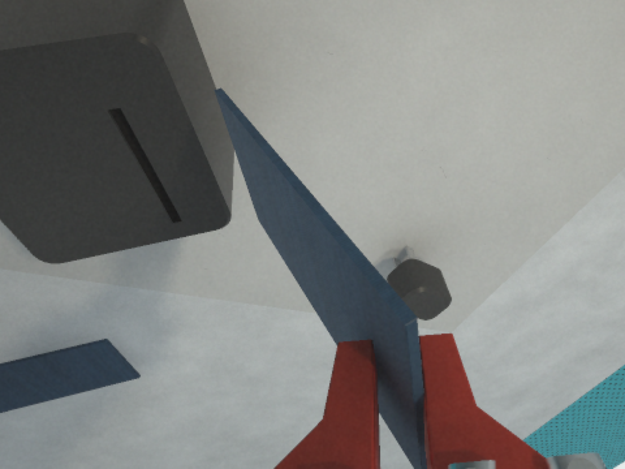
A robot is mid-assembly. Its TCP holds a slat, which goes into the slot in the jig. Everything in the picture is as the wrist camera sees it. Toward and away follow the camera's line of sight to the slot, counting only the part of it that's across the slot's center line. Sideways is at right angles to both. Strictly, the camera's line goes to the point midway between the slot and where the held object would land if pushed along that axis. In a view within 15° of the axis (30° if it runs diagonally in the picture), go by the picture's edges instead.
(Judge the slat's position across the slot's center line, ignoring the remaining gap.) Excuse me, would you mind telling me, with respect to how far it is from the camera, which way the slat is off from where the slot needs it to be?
Too near the camera
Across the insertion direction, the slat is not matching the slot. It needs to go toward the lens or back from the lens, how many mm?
Back from the lens, 20.1 mm.
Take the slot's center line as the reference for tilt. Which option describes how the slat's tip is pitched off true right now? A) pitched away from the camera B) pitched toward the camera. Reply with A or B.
A
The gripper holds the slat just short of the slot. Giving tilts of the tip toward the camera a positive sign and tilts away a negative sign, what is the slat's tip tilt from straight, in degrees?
-14°
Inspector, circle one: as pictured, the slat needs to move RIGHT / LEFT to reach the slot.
Left
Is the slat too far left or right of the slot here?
right
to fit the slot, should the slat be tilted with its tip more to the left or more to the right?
right
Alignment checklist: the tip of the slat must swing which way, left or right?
right
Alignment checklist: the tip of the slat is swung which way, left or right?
left
